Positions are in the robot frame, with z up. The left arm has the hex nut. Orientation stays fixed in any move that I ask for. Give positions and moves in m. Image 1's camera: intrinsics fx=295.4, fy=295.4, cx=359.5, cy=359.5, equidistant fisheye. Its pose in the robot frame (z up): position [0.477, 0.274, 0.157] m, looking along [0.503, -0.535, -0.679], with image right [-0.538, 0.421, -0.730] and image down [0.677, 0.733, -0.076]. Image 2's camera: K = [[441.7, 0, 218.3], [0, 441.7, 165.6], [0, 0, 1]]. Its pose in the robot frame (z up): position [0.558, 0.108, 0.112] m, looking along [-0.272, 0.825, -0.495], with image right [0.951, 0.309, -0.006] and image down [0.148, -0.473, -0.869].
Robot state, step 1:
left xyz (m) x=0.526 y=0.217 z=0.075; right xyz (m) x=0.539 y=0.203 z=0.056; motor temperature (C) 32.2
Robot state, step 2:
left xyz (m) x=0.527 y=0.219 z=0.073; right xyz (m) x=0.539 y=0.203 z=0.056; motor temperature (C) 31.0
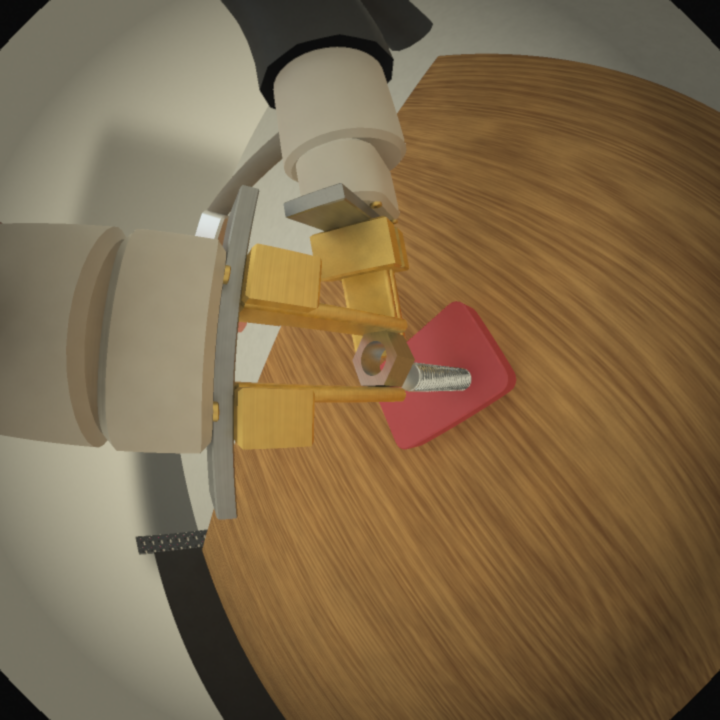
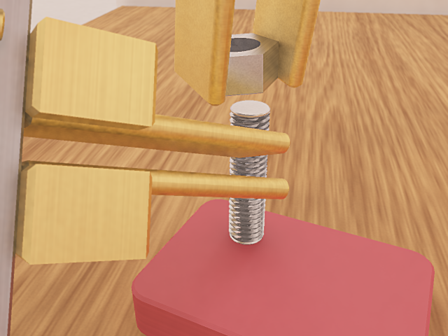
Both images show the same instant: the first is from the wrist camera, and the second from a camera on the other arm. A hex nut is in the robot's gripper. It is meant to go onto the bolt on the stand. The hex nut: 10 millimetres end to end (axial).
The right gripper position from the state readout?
x=0.539 y=0.203 z=0.056
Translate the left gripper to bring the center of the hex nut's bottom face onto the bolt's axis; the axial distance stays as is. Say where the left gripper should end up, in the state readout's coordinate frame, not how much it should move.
x=0.530 y=0.224 z=0.073
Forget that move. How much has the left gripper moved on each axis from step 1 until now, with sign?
x=0.001 y=0.002 z=-0.002
